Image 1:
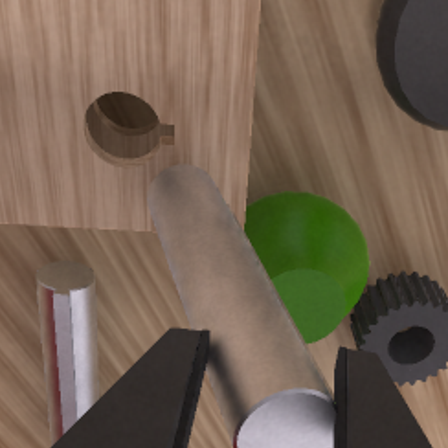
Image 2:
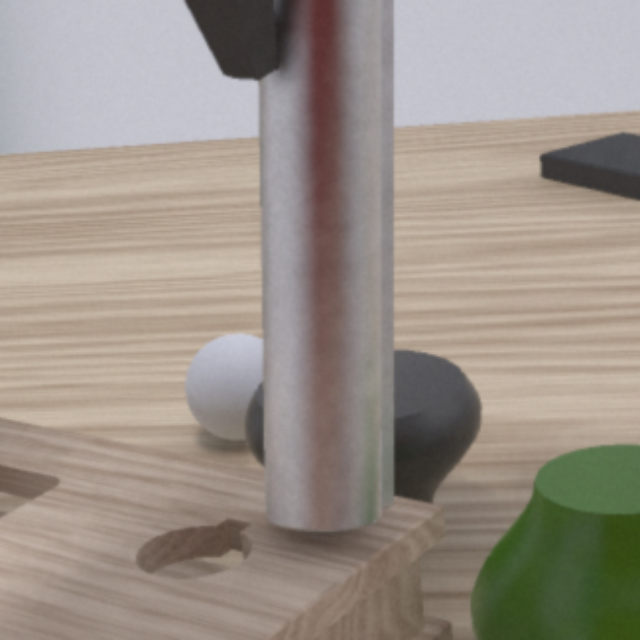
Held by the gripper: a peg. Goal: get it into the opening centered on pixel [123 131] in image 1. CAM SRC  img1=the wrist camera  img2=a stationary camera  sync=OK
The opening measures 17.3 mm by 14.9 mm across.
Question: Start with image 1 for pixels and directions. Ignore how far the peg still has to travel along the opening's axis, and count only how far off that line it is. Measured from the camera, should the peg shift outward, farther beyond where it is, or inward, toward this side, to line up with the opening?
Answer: Inward
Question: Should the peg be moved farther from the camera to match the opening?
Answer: No
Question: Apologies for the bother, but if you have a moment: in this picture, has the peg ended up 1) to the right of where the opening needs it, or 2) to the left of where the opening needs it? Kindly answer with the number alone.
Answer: 1
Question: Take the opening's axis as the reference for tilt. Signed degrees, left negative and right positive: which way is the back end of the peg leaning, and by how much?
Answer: +11°
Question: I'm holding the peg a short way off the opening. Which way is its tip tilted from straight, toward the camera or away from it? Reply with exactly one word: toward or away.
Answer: away
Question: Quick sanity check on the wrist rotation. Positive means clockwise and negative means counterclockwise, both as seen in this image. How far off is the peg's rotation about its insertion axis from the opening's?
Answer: 19°
